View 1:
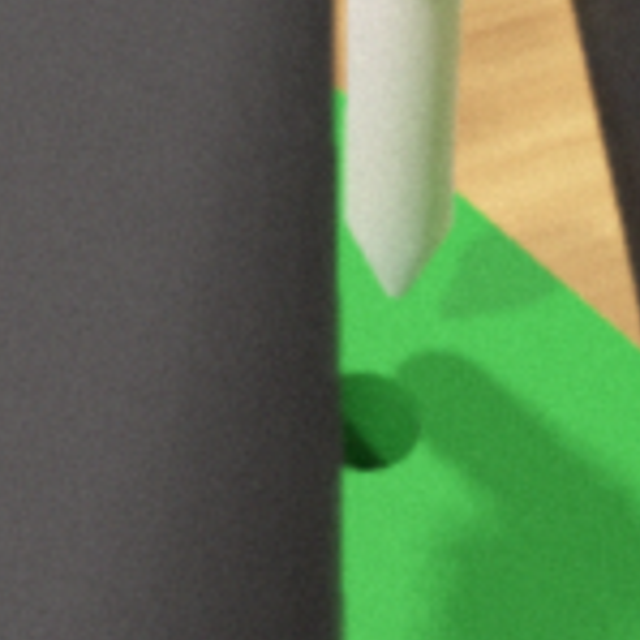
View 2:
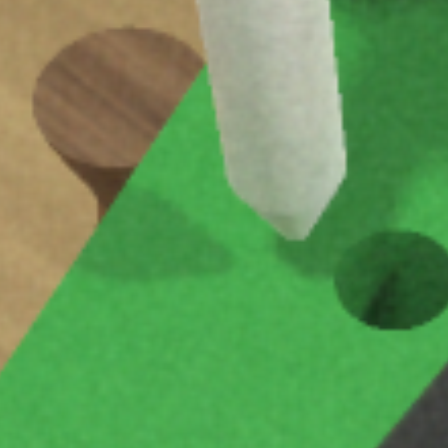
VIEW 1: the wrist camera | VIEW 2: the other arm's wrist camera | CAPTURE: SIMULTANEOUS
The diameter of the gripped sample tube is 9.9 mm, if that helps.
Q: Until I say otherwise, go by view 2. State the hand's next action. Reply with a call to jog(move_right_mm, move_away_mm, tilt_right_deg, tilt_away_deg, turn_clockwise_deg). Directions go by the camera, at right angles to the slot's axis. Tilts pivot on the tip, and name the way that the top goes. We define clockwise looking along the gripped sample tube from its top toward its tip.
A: jog(8.2, -0.3, 0, 0, 0)
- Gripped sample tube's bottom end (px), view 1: (396, 287)
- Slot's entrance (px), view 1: (363, 419)
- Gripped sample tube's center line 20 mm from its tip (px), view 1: (402, 117)
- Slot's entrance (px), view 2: (396, 279)
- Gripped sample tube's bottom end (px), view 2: (295, 229)
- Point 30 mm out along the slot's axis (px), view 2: (376, 57)
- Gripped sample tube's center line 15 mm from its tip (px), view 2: (279, 118)
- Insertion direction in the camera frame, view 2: [-0.02, 0.51, 0.86]
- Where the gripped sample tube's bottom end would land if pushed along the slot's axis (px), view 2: (303, 286)
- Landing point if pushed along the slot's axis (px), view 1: (394, 353)
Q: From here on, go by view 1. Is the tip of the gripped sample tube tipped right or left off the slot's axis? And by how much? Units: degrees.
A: 0°
